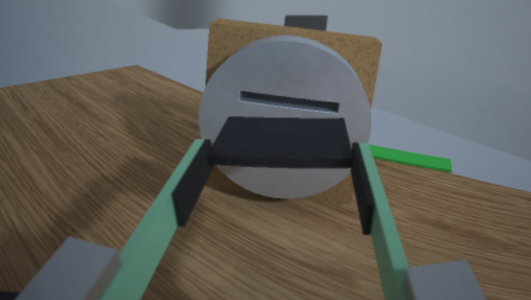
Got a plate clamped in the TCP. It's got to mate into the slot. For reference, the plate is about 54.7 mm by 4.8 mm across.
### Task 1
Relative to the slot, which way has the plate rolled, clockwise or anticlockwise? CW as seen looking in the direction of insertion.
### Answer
Anticlockwise
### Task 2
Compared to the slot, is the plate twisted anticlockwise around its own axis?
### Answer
Yes
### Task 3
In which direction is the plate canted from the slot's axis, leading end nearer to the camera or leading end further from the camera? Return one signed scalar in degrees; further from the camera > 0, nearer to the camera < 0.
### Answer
0
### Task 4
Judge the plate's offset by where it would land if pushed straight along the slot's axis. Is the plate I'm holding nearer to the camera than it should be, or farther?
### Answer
It's nearer than it should be.
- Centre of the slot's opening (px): (288, 102)
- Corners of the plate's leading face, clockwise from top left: (228, 115), (344, 117), (343, 126), (229, 125)
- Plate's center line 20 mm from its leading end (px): (283, 140)
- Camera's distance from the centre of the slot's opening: 20.2 cm
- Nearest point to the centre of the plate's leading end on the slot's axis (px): (285, 125)
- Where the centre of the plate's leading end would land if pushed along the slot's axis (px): (289, 99)
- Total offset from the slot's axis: 0.0018 m
